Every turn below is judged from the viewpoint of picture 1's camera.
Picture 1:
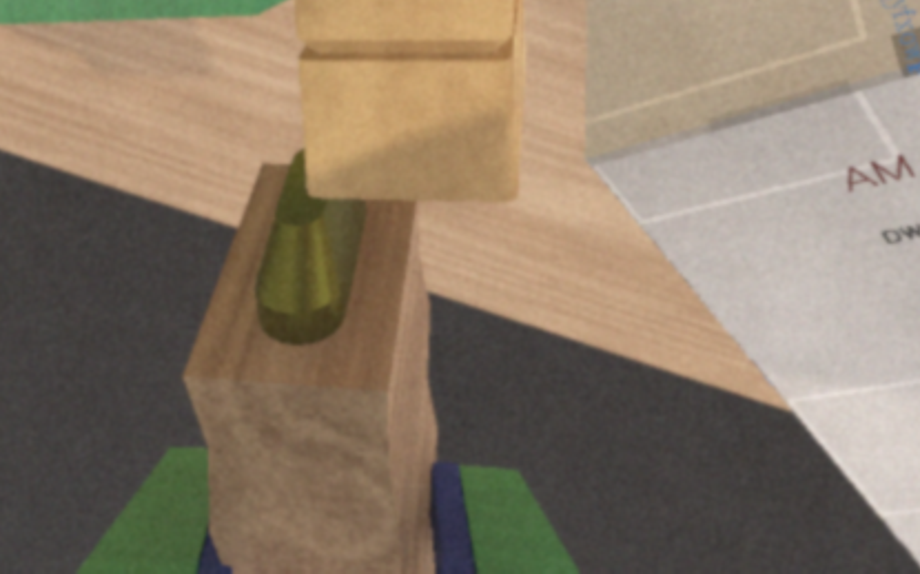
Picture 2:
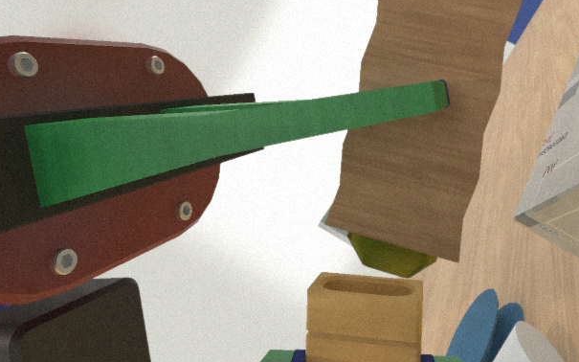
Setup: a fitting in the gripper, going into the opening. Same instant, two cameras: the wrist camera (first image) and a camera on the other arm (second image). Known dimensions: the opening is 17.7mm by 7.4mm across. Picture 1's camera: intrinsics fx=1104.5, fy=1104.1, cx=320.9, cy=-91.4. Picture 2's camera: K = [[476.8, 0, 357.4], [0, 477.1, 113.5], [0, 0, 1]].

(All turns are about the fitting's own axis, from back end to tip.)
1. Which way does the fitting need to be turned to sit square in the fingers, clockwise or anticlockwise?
Anticlockwise
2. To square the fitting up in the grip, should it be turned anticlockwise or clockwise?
Anticlockwise
